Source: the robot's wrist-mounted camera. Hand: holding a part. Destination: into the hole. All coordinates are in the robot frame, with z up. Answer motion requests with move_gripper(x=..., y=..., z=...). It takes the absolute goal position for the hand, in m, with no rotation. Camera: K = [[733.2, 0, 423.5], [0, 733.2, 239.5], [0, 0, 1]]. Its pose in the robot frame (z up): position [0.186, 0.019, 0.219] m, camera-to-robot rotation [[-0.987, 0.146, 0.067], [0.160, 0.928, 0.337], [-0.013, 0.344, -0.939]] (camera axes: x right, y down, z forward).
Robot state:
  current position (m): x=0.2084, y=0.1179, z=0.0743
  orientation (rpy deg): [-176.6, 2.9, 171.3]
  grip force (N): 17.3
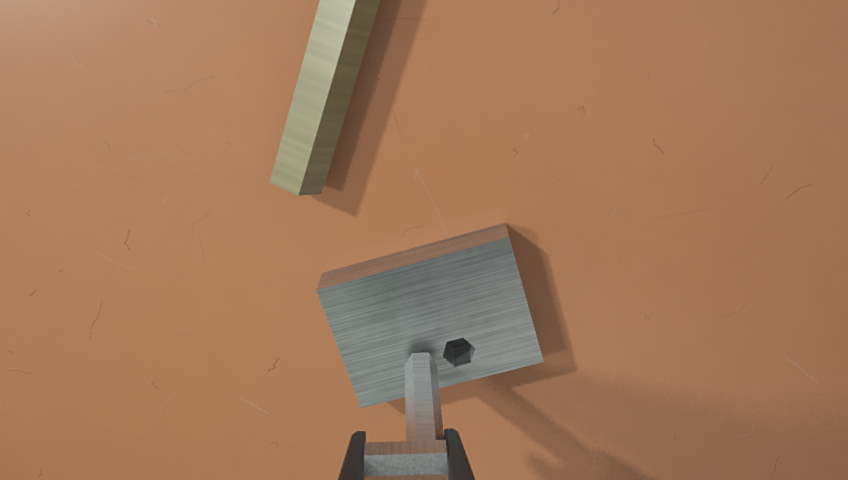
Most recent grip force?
17.3 N

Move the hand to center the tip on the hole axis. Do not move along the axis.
move_gripper(x=0.1977, y=0.1175, z=0.0743)

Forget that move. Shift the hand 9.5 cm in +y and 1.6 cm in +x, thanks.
move_gripper(x=0.2244, y=0.2129, z=0.0743)
